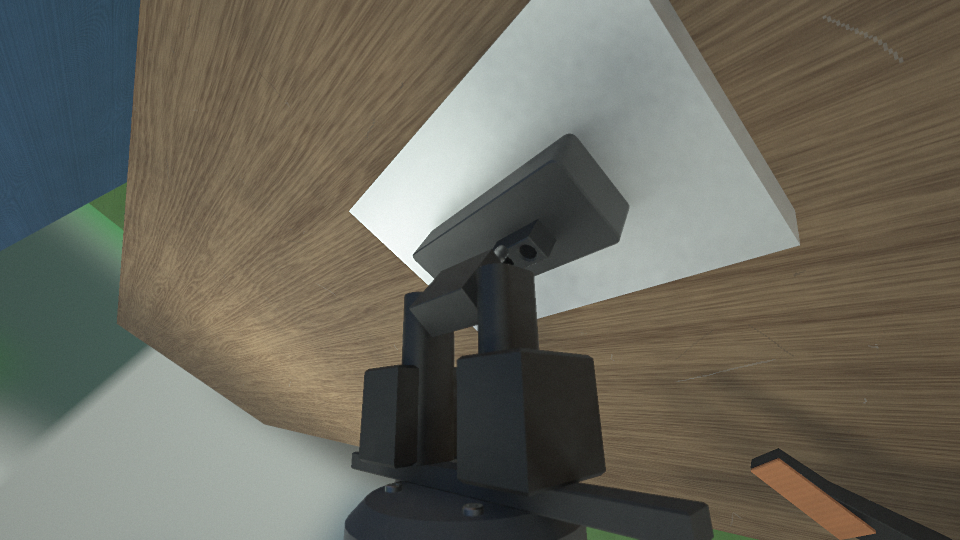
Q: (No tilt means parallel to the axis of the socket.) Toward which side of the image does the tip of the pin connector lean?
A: Right

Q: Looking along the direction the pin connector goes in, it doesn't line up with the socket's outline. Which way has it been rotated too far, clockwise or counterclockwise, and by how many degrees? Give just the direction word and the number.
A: clockwise 5.6

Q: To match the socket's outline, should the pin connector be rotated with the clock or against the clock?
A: against

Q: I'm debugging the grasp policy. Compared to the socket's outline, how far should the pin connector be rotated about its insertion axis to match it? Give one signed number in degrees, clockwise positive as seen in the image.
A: -5.6°

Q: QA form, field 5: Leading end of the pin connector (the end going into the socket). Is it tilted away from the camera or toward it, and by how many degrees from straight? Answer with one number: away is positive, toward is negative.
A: 8.4°

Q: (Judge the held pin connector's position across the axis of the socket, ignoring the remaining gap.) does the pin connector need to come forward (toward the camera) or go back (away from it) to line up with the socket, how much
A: forward, 3.0 mm

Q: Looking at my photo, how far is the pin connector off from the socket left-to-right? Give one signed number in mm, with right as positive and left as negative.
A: -8.5 mm

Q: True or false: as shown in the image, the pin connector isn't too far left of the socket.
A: False
